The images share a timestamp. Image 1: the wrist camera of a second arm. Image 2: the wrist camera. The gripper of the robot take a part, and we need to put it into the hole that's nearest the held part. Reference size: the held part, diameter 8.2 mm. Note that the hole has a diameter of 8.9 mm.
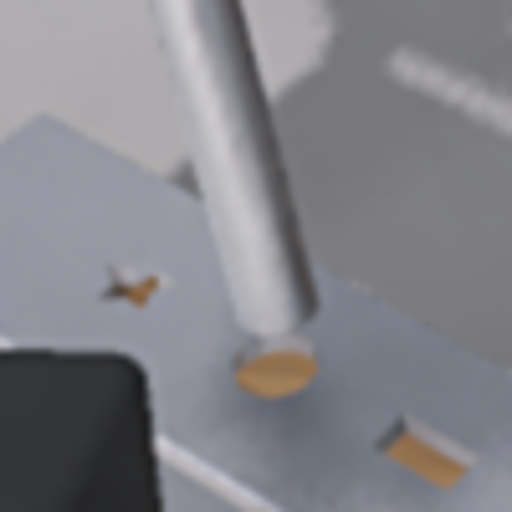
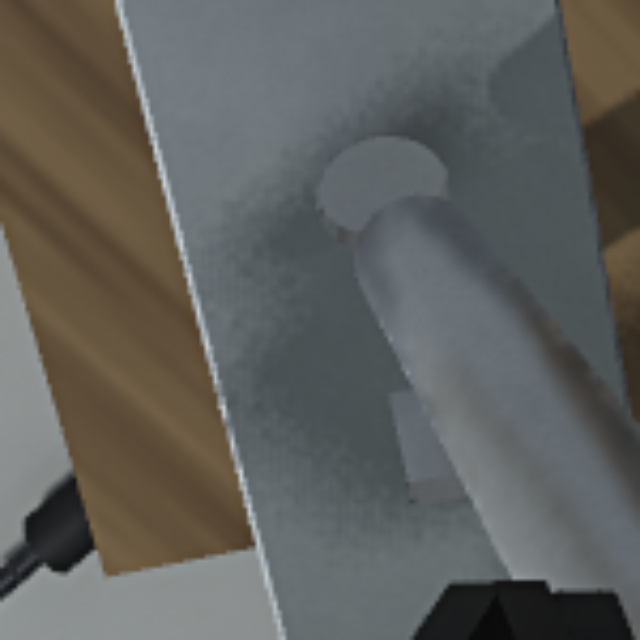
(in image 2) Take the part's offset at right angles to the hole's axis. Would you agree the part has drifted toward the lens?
No
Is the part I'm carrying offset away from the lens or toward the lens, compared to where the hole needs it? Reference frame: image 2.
It's offset away from the lens.
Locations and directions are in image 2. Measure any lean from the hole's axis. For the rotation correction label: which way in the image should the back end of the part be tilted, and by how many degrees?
Left, 5.0°
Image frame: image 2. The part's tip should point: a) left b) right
b
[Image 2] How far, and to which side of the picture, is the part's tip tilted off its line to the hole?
5.0° to the left
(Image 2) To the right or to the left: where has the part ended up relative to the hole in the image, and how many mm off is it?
To the right, 1 mm
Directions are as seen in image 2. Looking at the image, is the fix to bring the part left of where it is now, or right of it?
The fix is to bring it left.
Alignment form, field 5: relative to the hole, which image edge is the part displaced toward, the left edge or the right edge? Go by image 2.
Right edge
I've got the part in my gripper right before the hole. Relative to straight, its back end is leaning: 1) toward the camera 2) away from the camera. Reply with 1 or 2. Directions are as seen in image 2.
1
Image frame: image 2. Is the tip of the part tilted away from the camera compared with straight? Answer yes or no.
yes
